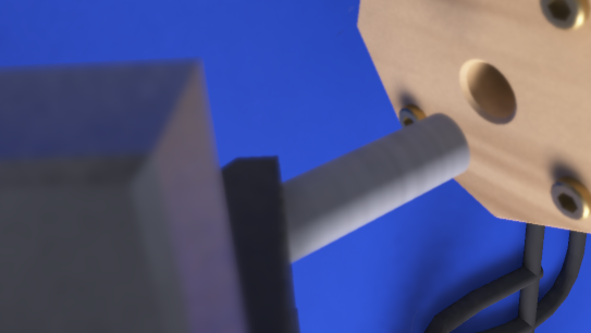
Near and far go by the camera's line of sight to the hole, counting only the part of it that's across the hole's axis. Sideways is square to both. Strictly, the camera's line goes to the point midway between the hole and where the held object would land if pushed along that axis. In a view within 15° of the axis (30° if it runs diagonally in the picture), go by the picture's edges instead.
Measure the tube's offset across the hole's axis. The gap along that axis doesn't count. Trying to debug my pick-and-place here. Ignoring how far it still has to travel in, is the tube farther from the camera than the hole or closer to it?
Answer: Closer
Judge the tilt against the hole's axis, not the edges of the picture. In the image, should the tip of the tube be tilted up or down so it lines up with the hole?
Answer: up
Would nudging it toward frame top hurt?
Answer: No
